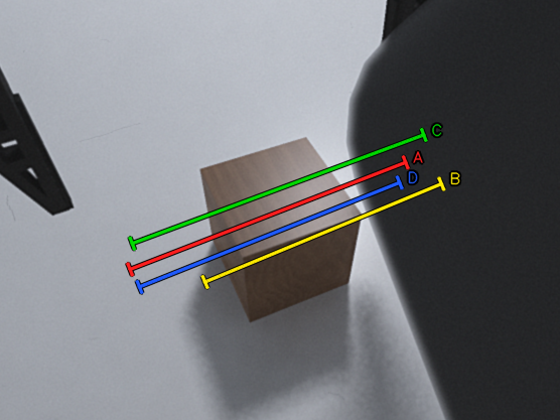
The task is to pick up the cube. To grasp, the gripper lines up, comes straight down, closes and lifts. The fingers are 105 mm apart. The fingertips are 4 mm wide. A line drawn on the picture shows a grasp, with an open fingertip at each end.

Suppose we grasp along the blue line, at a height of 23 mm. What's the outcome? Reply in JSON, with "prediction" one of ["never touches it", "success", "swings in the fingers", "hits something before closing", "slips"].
{"prediction": "success"}
